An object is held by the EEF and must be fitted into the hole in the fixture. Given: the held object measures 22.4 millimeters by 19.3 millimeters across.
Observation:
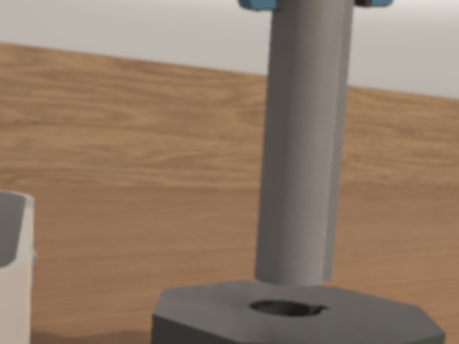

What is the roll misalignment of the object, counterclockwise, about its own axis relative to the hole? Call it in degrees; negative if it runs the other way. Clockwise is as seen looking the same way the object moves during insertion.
0
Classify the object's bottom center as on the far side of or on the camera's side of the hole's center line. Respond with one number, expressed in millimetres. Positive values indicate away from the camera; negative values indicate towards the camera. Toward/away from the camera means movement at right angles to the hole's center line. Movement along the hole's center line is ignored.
-0.3
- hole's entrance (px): [285, 307]
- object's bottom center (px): [287, 279]
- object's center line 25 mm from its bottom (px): [294, 191]
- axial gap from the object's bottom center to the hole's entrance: 8.4 mm
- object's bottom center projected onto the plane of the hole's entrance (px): [285, 308]
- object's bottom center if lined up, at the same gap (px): [287, 279]
